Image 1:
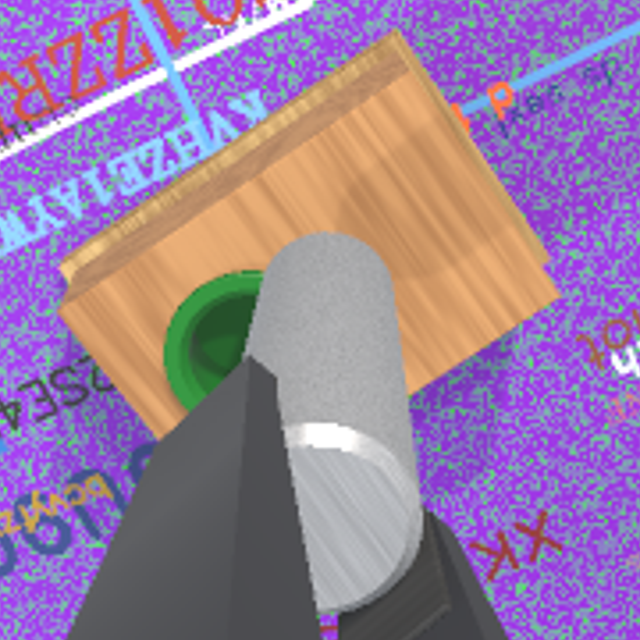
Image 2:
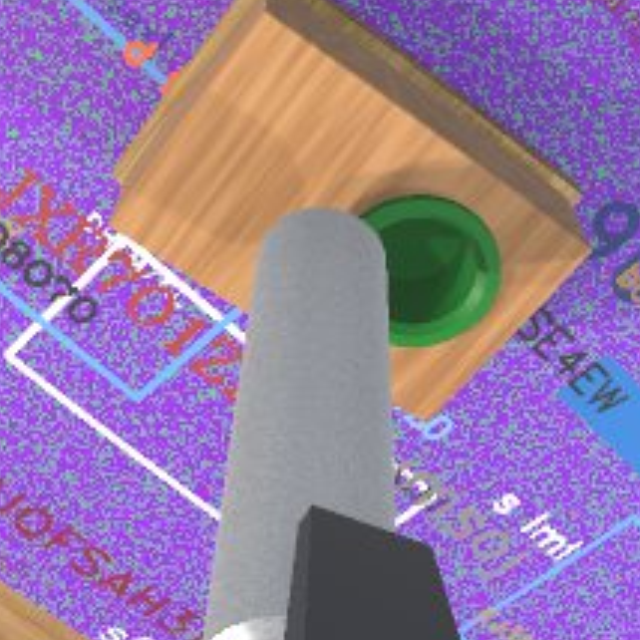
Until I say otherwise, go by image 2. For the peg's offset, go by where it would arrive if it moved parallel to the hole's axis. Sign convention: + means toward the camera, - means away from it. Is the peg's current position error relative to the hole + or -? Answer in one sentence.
The error is +.

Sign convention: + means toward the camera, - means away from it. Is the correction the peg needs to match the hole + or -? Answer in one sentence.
The correction is -.

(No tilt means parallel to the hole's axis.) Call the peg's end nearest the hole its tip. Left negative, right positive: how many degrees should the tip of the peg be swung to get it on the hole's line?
-2.6°

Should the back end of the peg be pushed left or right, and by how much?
Right, 2.6°

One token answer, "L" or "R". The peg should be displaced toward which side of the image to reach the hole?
R

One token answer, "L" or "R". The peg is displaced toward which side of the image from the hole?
L

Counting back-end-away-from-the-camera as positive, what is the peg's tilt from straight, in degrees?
4.3 degrees

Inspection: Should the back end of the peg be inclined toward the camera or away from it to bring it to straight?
The back end should be inclined 4.3° toward the camera.
